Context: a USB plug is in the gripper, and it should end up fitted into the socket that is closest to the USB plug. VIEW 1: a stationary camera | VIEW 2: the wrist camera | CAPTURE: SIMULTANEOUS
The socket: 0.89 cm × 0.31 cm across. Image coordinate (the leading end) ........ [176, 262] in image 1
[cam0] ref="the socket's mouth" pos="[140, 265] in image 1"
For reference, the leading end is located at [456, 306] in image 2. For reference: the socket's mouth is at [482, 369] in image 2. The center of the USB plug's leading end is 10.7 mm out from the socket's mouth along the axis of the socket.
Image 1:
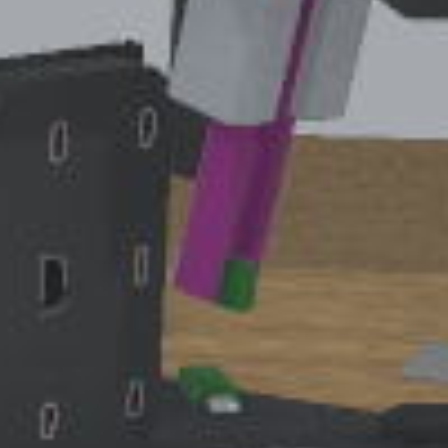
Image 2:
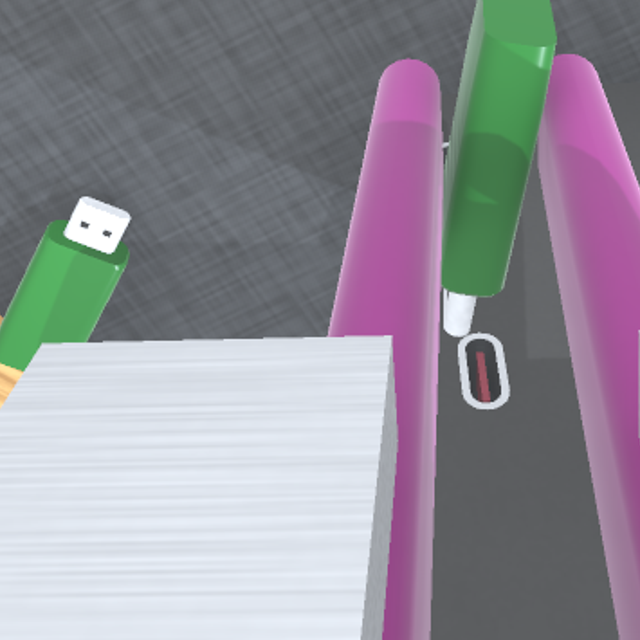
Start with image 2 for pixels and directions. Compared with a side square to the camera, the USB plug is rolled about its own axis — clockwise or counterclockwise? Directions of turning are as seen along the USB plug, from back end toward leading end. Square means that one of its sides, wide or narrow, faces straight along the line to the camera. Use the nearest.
Counterclockwise
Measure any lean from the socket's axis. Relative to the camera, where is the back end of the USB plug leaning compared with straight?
Toward the camera
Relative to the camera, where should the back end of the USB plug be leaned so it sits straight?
Away from the camera
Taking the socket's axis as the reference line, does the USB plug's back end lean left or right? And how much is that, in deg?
11° right
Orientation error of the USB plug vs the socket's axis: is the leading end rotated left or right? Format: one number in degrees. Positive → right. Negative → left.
-11
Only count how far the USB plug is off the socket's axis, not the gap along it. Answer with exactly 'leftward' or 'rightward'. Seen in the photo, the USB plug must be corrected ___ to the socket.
rightward
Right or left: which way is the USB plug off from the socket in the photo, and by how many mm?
Left, 2.5 mm
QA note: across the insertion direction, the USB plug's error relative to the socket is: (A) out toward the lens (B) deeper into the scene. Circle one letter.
A
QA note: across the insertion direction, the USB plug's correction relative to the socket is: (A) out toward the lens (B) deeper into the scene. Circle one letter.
B
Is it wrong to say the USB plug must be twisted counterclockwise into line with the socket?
No
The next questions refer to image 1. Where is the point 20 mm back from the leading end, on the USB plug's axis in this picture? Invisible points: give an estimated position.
[219, 277]
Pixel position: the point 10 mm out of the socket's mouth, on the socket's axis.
[166, 274]
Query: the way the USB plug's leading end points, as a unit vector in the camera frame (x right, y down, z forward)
[-0.51, -0.25, 0.82]
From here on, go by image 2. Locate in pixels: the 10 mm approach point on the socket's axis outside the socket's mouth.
[481, 290]
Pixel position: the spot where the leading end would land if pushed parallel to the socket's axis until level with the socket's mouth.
[459, 393]
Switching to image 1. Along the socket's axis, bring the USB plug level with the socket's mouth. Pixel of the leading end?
[148, 253]
